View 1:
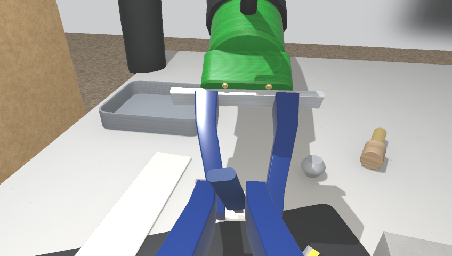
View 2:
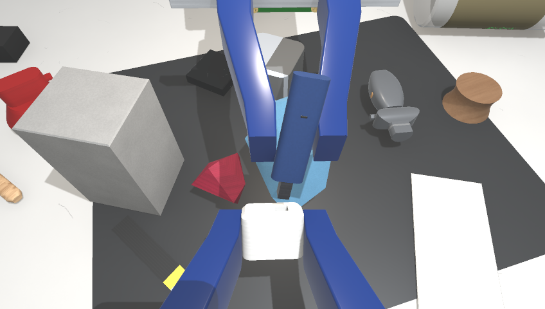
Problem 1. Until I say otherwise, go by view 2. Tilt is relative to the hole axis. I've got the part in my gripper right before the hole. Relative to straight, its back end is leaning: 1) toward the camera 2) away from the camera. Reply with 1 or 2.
1
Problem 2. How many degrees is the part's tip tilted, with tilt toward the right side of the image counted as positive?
-11°
